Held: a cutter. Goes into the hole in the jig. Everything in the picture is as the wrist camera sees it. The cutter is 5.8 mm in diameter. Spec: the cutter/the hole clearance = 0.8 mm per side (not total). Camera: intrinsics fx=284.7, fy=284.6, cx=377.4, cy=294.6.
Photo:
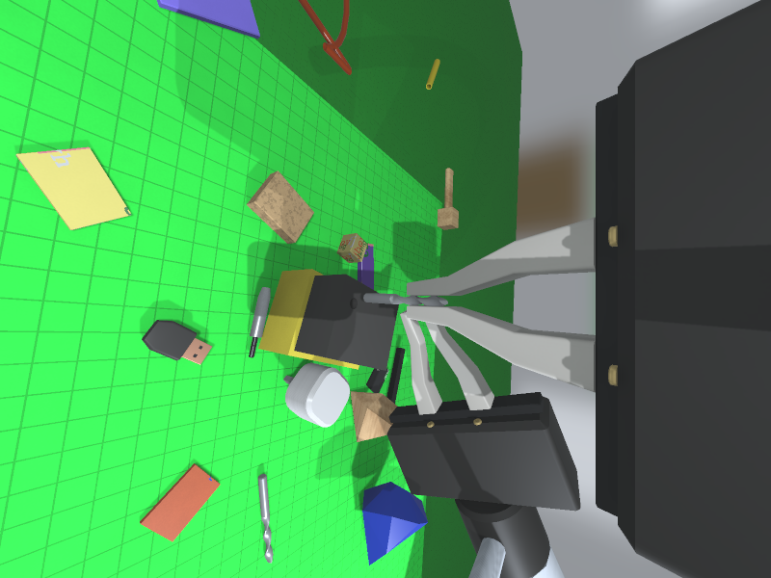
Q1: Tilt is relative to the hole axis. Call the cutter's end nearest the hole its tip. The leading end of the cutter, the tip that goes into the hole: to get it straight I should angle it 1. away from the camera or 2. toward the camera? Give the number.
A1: 2
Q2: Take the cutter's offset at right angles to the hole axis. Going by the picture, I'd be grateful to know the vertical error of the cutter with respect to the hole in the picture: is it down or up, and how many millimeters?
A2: Up, 3.9 mm
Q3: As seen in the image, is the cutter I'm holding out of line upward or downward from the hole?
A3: upward
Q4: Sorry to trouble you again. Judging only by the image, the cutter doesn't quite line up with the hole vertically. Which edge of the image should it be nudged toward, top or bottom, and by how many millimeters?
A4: Bottom, 3.9 mm
